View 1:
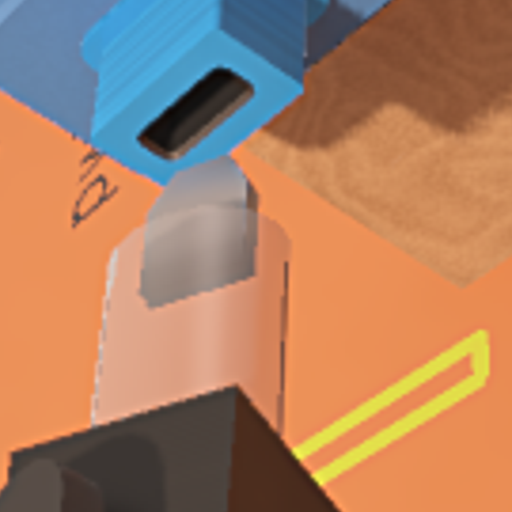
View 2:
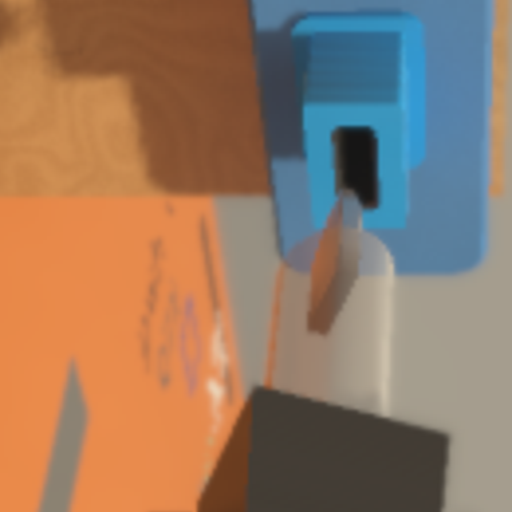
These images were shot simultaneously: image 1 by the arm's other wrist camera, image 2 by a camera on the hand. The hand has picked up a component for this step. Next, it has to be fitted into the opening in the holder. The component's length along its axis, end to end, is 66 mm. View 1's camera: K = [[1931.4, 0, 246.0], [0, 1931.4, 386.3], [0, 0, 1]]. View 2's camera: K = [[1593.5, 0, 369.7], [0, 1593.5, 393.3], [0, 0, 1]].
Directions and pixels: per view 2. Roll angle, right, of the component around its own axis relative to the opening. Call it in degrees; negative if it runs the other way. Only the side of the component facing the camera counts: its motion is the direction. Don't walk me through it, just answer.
22

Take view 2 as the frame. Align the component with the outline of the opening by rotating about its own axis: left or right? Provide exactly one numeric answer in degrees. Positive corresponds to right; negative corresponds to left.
-22

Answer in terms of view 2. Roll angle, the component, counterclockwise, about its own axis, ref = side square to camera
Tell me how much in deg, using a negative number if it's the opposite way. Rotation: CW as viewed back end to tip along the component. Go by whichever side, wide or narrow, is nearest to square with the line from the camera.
-16

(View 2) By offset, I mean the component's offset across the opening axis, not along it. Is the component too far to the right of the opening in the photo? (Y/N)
N
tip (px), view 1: (205, 167)
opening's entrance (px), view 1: (195, 115)
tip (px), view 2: (339, 206)
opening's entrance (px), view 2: (356, 169)
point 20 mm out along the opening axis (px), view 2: (347, 303)
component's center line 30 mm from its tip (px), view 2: (322, 425)
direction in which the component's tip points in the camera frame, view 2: [0.04, -0.78, 0.63]
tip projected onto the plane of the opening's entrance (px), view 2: (342, 169)
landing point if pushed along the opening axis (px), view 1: (208, 123)
